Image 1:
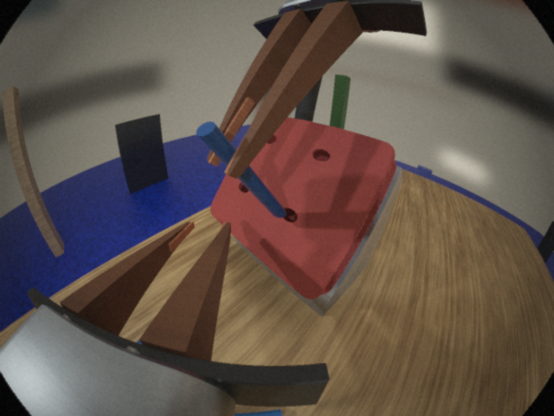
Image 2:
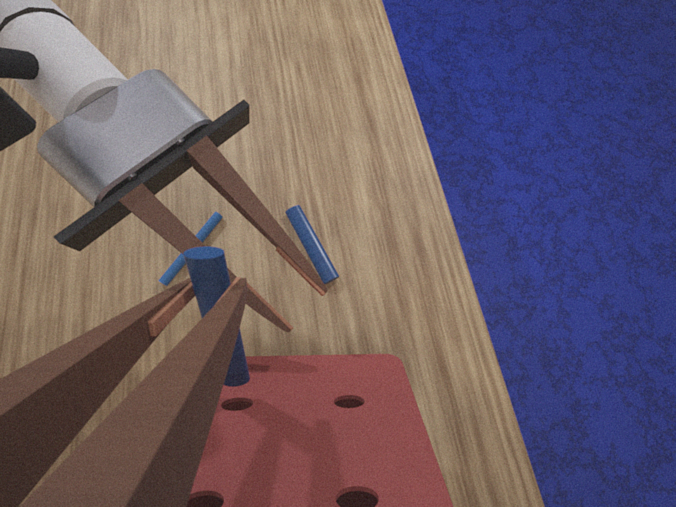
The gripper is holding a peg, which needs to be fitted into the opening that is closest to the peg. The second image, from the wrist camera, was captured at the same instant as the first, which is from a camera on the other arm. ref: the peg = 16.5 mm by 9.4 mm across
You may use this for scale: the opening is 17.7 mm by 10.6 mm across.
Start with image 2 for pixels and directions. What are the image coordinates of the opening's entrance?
(237, 403)
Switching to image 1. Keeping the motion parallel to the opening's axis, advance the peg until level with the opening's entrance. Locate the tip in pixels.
(288, 215)
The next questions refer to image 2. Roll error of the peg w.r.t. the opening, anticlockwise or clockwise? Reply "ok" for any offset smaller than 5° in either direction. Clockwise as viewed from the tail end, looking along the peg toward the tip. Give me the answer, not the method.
ok
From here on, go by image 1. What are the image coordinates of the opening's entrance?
(288, 214)
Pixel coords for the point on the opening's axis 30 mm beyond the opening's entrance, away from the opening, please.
(266, 206)
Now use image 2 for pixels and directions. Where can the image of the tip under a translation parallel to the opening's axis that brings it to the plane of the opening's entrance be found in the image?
(237, 403)
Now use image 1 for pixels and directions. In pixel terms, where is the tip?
(277, 210)
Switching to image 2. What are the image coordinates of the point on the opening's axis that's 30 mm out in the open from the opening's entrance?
(232, 357)
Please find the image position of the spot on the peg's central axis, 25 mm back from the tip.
(227, 348)
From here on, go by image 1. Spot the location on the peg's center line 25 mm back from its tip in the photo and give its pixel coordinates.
(261, 193)
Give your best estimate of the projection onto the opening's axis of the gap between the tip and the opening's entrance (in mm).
16.1
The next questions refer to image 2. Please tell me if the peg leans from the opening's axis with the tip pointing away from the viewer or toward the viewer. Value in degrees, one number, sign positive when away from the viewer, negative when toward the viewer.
16
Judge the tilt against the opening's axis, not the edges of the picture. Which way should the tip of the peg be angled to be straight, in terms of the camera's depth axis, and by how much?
Toward the camera, 16°
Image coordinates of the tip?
(234, 379)
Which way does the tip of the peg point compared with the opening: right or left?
Right
